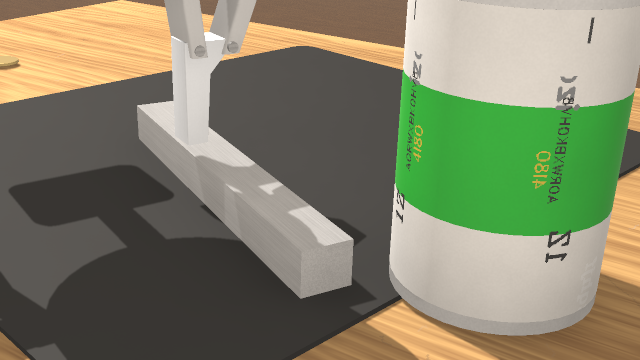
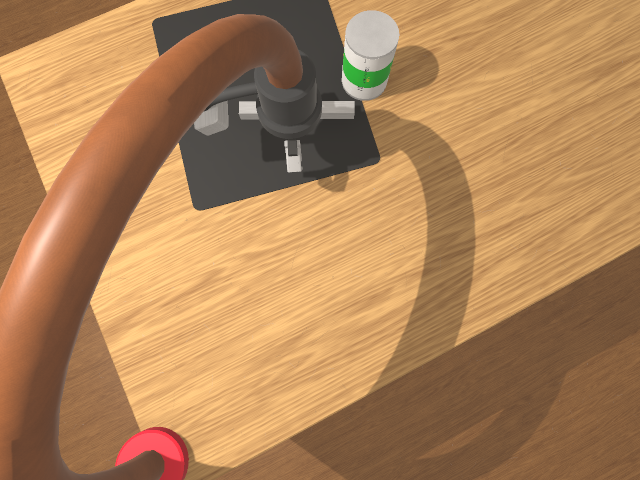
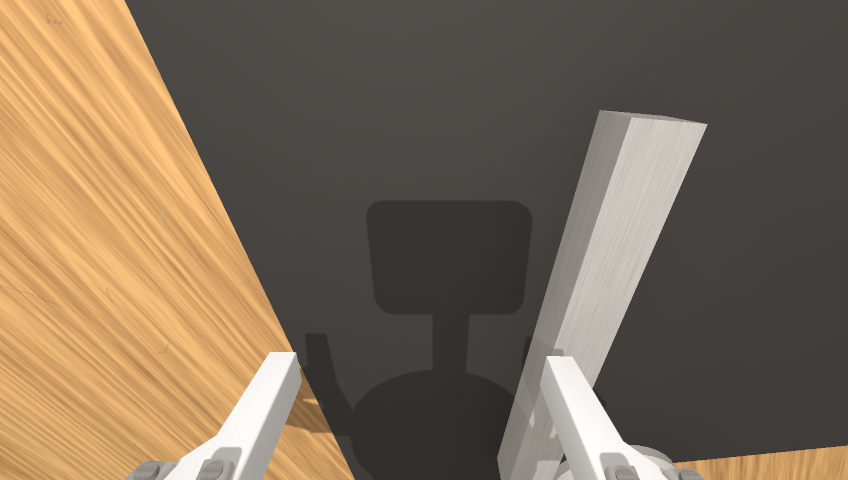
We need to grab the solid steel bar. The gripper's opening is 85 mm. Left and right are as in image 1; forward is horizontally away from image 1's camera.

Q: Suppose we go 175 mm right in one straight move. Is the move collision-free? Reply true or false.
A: false
